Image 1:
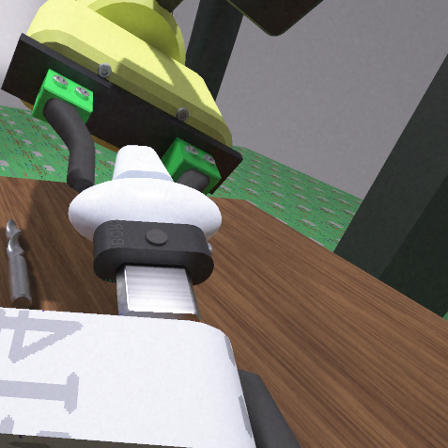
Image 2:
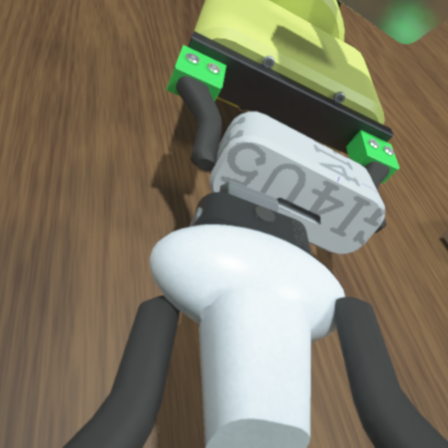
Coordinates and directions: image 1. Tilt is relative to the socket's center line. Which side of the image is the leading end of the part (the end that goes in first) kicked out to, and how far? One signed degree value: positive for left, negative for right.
-3.3°
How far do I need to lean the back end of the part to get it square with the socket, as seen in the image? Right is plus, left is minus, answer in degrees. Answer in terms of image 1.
3.3°
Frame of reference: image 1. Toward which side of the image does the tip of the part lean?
Right
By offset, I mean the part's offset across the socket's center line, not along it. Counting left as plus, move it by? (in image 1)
17.9 mm
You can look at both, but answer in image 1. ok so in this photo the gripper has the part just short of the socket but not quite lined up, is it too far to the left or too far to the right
too far to the right
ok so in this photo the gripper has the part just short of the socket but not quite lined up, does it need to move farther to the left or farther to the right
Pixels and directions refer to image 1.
farther to the left
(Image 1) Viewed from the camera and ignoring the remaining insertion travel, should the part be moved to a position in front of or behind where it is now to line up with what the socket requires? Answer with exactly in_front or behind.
behind
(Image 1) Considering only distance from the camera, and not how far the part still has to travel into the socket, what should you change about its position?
Move it farther from the camera
